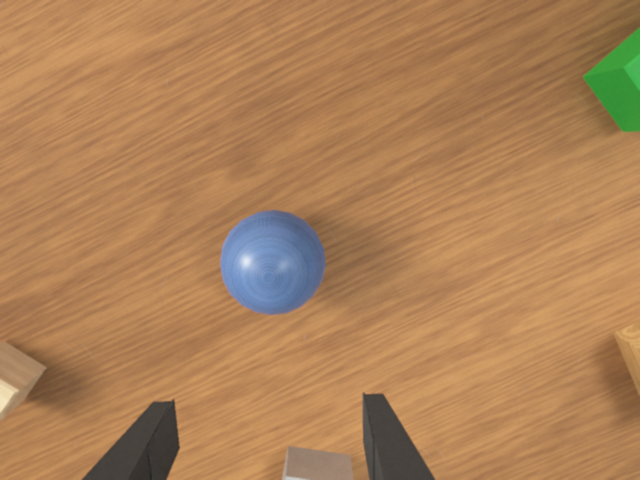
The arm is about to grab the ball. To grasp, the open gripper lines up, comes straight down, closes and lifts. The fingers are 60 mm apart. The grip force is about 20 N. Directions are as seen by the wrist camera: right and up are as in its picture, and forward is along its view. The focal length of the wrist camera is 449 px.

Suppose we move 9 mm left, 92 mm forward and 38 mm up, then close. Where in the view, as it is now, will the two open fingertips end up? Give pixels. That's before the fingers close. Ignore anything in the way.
(215, 279) and (329, 276)

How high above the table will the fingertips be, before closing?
28 mm

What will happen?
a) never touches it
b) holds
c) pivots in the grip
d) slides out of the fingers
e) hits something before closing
b

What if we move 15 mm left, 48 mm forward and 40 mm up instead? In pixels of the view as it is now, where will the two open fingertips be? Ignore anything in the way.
(177, 285) and (317, 280)

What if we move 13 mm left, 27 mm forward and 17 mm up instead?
(165, 350) and (322, 345)
